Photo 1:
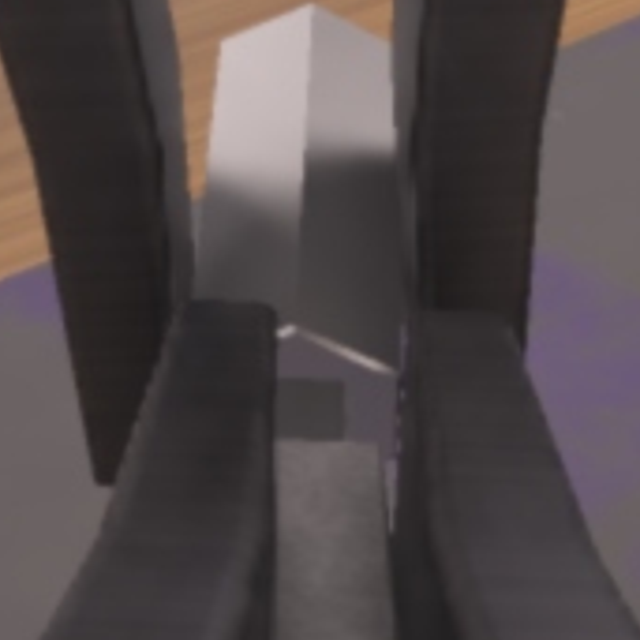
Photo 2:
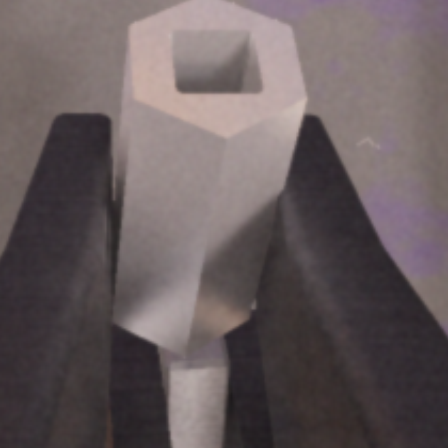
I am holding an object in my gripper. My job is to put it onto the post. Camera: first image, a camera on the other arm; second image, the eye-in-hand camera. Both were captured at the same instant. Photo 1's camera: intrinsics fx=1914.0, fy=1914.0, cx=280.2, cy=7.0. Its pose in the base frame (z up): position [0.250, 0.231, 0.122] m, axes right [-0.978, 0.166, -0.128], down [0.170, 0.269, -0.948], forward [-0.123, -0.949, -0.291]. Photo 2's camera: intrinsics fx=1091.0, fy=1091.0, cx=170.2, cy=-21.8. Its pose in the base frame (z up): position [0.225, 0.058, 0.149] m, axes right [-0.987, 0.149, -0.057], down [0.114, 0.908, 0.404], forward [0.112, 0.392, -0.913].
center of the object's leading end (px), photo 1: (291, 416)
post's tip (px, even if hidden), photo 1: (324, 483)
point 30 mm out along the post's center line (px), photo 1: (316, 251)
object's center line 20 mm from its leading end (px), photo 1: (303, 196)
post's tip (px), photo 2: (194, 340)
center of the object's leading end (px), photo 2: (177, 286)
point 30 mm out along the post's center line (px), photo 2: (205, 85)
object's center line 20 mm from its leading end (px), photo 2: (199, 160)
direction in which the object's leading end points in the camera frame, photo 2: [-0.09, 0.73, 0.68]
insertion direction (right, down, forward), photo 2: [-0.02, 0.90, 0.44]
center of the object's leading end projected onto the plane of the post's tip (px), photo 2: (175, 342)
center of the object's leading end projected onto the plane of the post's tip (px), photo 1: (291, 482)

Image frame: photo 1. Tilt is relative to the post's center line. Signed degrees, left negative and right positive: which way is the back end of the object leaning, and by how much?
+3°

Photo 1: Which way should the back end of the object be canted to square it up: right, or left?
It should be canted left.

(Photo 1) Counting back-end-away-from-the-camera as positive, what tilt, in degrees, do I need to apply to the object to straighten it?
17 degrees

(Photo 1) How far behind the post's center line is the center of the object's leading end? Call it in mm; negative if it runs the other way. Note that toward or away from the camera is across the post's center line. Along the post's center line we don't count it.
-0.1

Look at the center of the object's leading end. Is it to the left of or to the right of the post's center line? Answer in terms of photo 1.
left

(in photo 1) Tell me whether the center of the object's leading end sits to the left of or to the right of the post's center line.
left

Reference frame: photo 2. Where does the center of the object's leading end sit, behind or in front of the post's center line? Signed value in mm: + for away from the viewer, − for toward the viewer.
-0.3

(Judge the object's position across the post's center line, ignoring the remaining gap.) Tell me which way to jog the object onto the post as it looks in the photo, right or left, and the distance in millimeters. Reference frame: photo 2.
Right, 1.9 millimeters

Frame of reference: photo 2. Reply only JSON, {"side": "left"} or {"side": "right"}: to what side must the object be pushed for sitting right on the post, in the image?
{"side": "right"}
